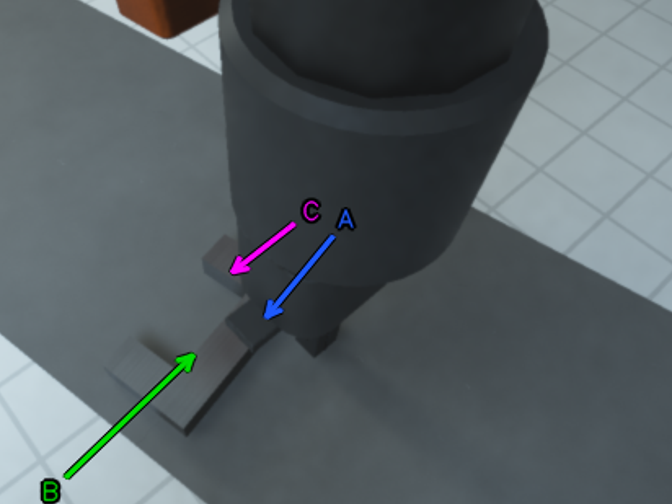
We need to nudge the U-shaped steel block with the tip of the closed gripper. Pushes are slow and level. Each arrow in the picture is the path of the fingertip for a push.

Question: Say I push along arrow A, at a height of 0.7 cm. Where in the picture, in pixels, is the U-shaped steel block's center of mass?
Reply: (215, 335)

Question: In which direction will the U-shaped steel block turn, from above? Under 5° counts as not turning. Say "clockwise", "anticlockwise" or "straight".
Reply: clockwise
